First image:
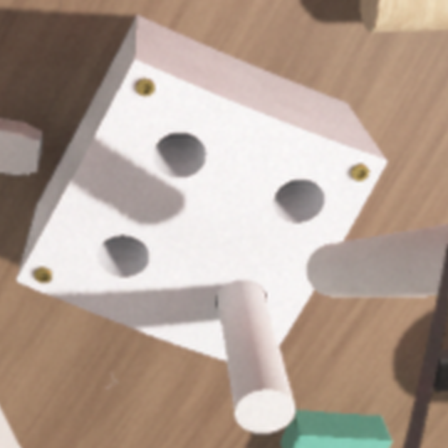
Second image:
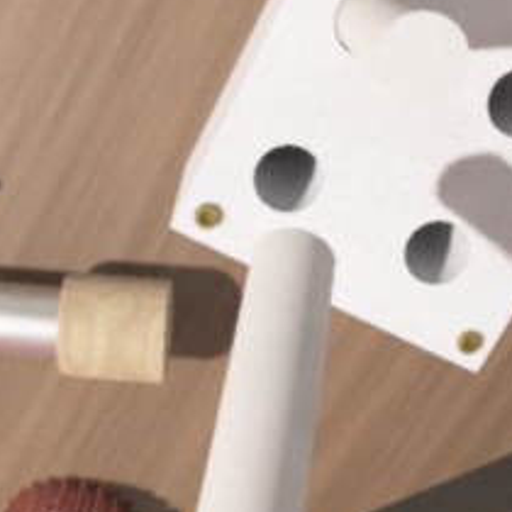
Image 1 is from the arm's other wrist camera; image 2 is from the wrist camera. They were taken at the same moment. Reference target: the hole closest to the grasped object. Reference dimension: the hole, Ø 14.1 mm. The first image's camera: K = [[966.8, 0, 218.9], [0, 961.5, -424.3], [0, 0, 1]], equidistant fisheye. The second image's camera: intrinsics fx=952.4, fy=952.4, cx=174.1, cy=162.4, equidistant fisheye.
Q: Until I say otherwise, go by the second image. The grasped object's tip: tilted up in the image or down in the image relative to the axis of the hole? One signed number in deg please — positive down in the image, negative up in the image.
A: -27.6

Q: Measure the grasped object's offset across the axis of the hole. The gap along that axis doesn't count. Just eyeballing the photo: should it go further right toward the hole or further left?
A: It should go further right.

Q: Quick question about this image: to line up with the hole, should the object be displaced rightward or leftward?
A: It should be displaced rightward.

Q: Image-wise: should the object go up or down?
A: Up

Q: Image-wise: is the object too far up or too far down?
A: Too far down

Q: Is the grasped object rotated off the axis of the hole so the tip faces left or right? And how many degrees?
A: Right, 8.1°

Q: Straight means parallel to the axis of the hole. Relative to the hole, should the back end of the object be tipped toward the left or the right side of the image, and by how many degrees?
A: Toward the right side, 8.1 degrees
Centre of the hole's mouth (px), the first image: (299, 201)
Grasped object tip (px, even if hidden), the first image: (332, 269)
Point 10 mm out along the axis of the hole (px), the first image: (305, 215)
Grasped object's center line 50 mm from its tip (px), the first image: (418, 262)
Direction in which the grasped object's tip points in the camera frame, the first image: [-0.20, 0.65, 0.73]
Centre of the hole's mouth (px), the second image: (288, 178)
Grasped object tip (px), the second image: (295, 254)
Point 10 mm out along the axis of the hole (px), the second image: (290, 192)
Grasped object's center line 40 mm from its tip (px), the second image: (256, 479)
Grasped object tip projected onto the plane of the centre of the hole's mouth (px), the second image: (284, 183)
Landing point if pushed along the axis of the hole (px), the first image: (302, 198)
